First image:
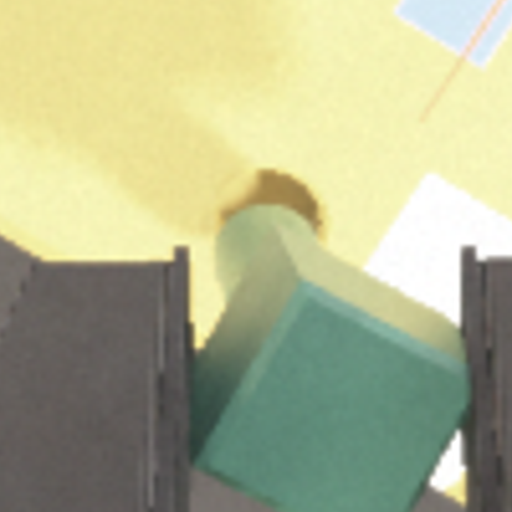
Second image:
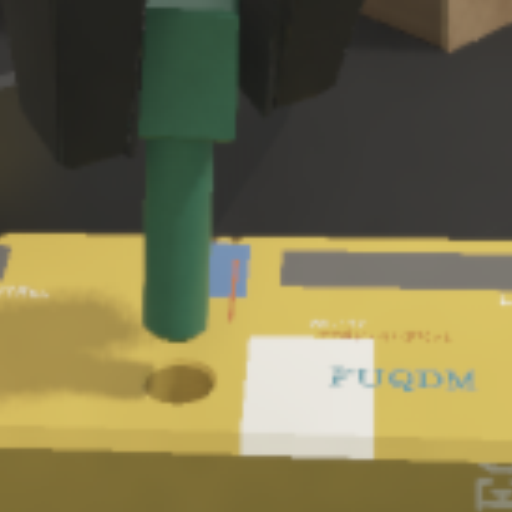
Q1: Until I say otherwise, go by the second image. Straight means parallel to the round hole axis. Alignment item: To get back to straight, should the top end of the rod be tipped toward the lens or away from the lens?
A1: The top end should be tipped 7.0° toward the lens.
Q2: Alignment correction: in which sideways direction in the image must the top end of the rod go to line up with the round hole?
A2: Left
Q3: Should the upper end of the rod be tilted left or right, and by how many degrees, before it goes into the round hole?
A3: Left, 4.2 degrees
